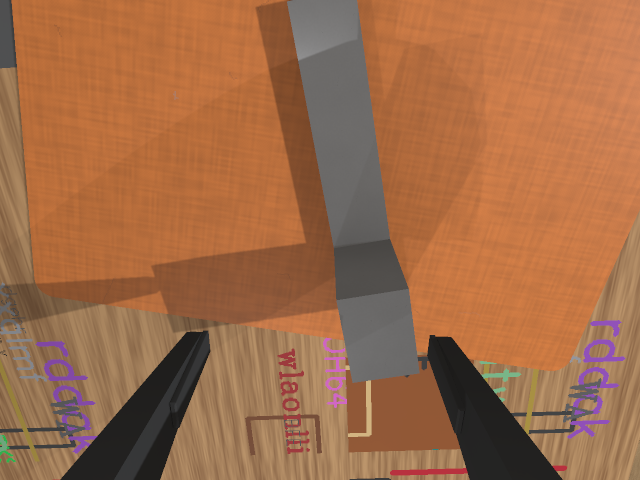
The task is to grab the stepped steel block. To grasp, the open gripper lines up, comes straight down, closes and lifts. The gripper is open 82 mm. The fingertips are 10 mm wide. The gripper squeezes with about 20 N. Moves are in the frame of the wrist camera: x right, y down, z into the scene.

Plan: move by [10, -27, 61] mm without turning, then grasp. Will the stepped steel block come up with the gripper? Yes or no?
Yes

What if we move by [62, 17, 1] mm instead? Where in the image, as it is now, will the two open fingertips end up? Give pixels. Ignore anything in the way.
[373, 385] and [589, 390]

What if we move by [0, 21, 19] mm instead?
[221, 380] and [416, 384]

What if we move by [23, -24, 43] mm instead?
[282, 269] and [454, 272]
